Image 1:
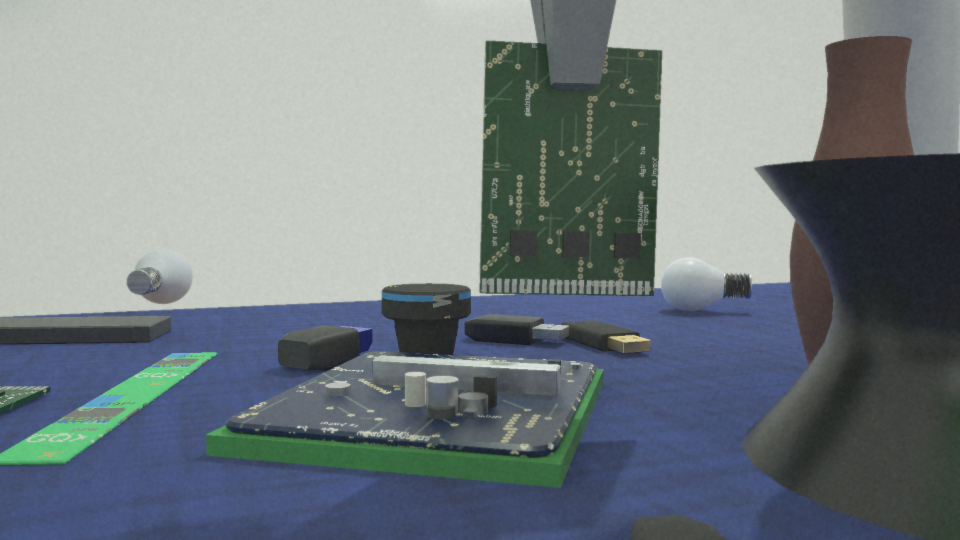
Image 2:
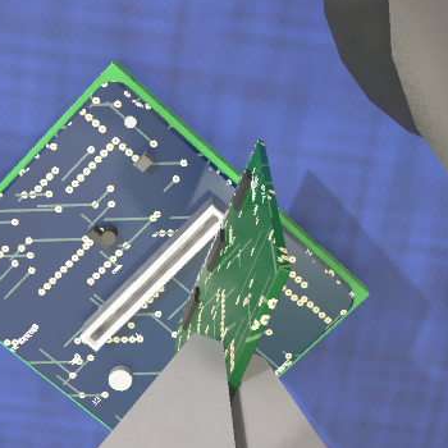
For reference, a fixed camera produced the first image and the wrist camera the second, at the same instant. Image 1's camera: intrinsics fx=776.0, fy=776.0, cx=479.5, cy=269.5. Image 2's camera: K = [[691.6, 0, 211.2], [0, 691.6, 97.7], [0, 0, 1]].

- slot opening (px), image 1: [465, 361]
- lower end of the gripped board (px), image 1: [567, 294]
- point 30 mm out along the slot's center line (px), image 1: [465, 252]
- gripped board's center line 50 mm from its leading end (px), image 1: [573, 104]
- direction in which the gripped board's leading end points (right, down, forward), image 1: [-0.02, 1.00, 0.05]
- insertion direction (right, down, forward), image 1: [0.00, 1.00, 0.08]
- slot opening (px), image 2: [152, 280]
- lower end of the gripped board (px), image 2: [219, 233]
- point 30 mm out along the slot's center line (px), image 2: [141, 348]
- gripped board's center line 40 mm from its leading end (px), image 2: [217, 325]
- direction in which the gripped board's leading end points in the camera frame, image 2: [0.02, -0.19, 0.98]
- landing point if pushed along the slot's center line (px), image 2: [219, 202]
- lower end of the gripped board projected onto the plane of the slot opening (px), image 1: [566, 365]
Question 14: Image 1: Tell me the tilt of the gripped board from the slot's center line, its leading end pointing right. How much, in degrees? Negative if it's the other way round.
-1.2
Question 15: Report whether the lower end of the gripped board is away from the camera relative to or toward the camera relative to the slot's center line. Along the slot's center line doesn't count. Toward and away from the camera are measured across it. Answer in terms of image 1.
toward
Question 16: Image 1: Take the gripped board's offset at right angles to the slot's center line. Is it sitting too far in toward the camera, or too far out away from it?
Too far in toward the camera
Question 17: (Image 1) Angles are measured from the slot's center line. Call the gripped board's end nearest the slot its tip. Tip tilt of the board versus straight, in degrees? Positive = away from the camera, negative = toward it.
-2.3°
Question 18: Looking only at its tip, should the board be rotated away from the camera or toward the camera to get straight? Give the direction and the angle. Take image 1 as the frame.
Away from the camera, 2.3°
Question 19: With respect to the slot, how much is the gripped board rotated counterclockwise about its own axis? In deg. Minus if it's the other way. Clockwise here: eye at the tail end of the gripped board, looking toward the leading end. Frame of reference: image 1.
21.3
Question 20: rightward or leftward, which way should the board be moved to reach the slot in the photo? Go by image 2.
leftward
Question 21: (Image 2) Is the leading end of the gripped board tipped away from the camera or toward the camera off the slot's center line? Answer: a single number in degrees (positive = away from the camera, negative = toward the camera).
2.1
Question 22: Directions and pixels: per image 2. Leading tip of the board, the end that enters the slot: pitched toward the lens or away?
Away
